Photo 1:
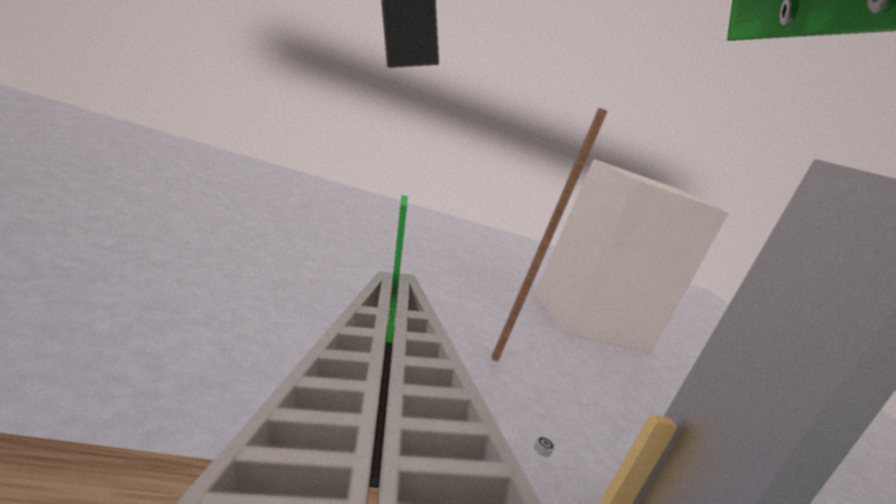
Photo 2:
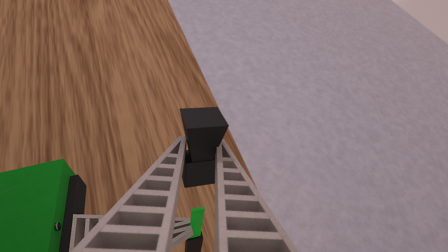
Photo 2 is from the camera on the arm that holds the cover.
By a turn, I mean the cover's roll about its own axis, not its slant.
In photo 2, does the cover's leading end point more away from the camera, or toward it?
Away
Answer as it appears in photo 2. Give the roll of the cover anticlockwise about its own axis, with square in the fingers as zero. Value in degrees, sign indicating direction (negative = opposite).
16
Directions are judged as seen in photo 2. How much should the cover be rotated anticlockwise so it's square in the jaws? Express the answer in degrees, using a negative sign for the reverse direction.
-16
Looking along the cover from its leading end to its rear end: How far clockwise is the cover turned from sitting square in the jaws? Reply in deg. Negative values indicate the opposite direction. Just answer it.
16
